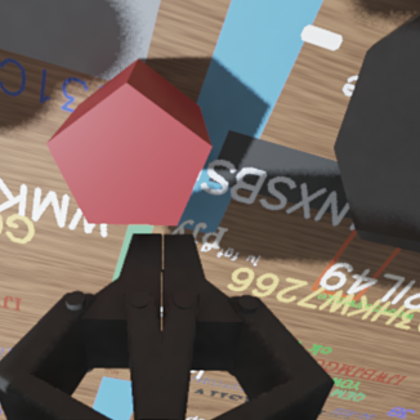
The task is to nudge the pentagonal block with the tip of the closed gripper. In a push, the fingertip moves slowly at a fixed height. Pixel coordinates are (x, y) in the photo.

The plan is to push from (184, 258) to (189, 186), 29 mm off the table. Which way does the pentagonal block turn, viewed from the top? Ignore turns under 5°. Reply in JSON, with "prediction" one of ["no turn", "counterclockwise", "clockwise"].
{"prediction": "counterclockwise"}
